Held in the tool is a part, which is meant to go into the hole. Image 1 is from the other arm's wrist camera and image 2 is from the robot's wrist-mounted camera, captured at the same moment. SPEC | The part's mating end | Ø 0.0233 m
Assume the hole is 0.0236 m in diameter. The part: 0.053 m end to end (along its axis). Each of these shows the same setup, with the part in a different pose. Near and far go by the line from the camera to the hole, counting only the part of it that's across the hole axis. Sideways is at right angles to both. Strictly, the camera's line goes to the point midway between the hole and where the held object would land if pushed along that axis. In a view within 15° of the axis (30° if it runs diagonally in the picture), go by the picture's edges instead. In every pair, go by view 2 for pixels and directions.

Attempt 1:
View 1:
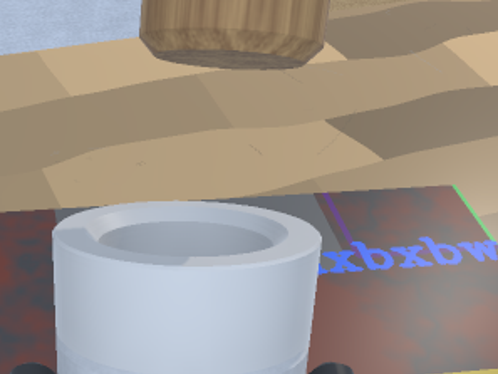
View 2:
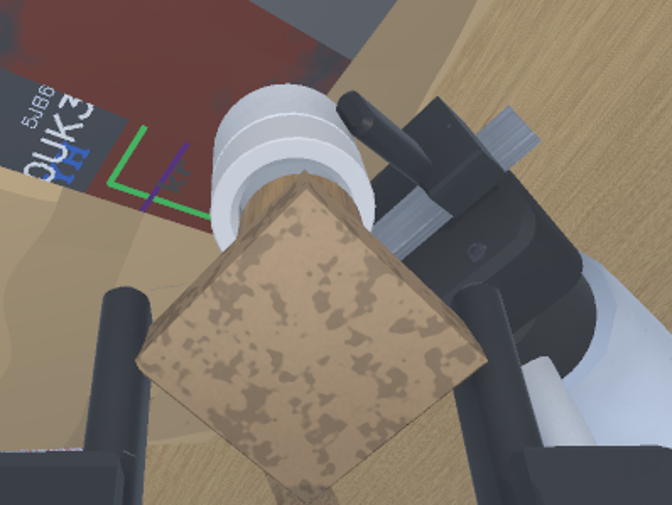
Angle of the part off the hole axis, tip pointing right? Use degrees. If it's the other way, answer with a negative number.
+2

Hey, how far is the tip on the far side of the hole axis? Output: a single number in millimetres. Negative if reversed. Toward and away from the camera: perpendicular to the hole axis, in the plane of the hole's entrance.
-7

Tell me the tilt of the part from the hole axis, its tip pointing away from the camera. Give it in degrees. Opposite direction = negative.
+9

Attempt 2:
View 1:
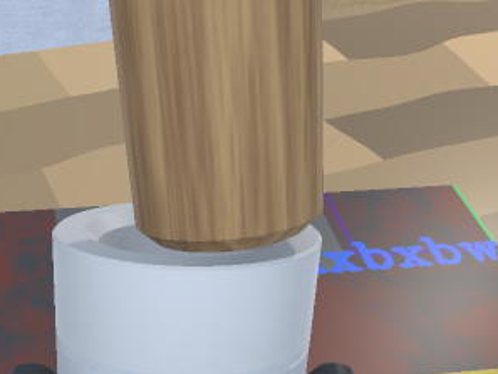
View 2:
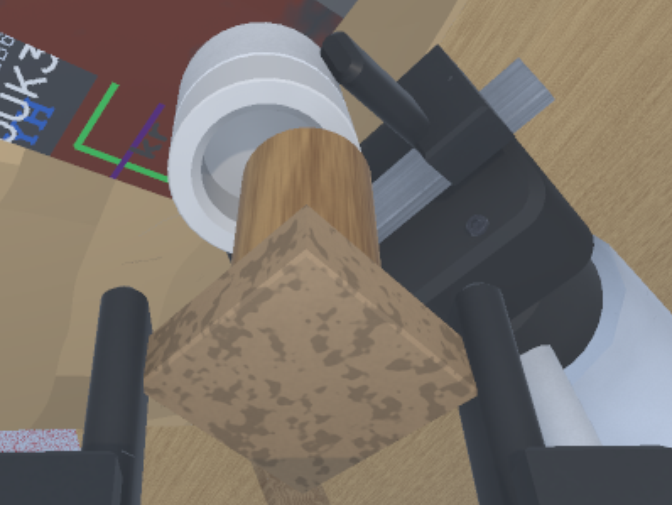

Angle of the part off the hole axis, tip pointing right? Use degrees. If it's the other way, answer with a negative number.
+5

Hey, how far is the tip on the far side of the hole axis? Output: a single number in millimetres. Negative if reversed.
+2

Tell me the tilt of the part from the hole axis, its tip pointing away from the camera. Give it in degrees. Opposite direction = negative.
-5

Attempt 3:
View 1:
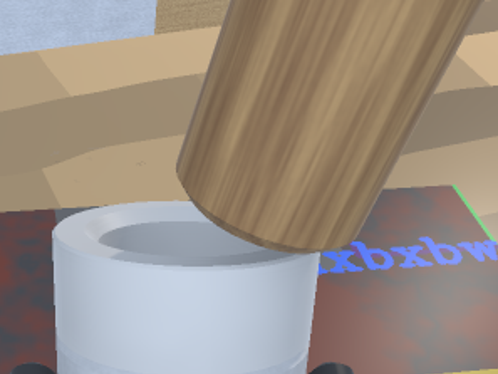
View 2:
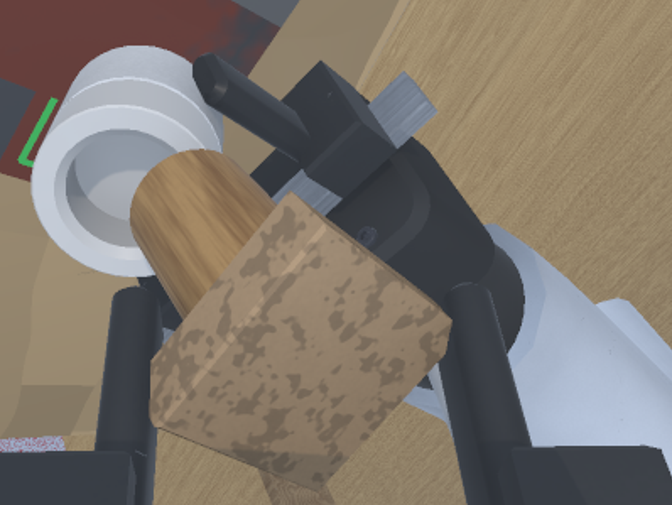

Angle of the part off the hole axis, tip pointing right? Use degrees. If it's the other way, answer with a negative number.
-21

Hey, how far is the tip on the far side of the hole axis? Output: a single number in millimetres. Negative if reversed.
-3

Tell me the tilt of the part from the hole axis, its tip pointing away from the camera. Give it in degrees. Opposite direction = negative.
+5

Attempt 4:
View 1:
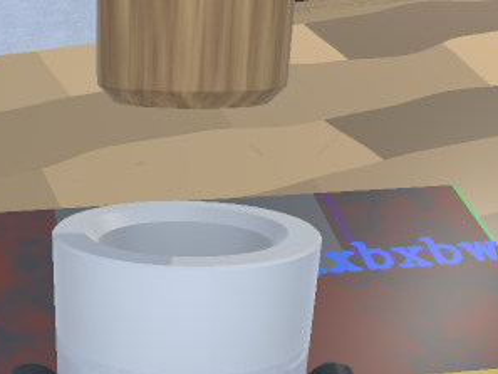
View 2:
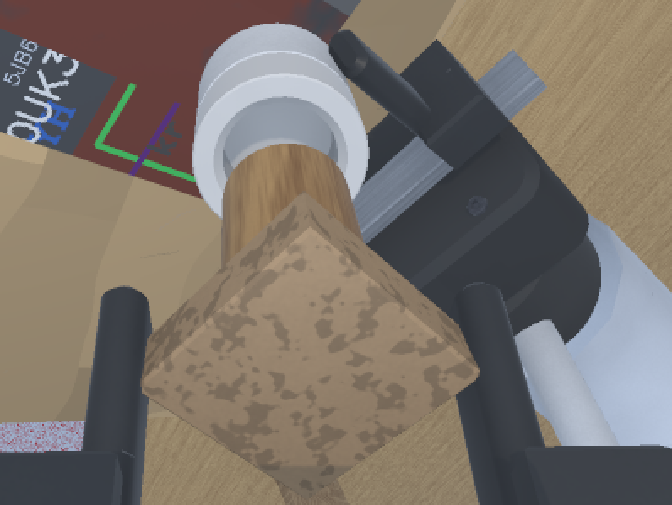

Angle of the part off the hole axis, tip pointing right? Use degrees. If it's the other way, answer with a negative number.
0

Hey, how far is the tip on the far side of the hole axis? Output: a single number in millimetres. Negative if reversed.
0

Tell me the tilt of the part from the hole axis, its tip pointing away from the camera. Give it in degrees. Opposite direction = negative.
0

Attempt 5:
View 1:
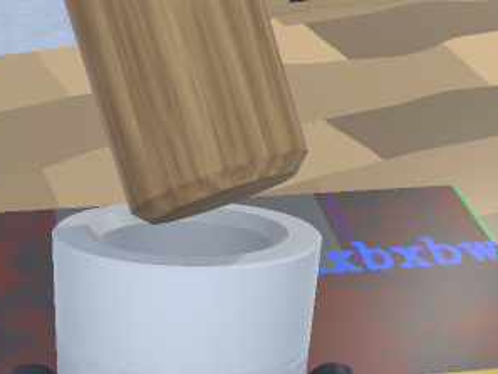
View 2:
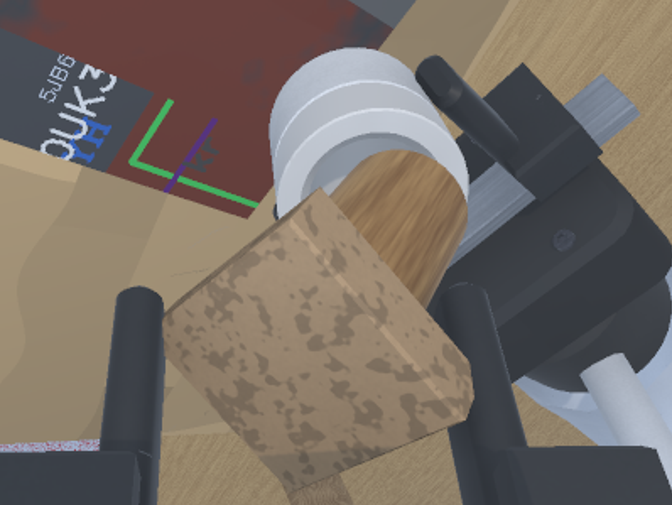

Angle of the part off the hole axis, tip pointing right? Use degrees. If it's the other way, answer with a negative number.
+24

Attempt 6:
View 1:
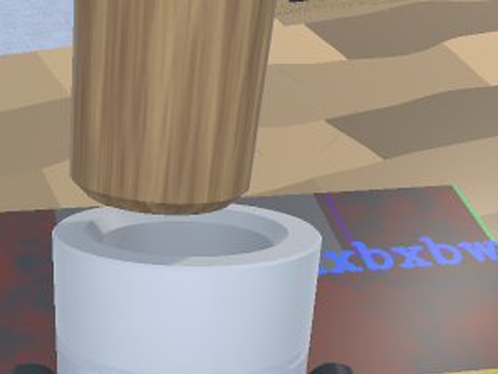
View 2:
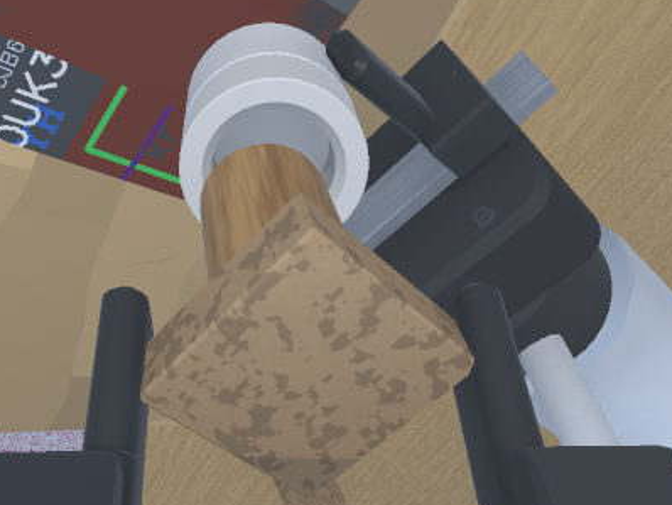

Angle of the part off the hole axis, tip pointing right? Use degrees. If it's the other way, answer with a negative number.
-5

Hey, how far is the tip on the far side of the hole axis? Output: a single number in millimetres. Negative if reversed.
+3

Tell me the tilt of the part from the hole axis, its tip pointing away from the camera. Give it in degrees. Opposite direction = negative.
-1
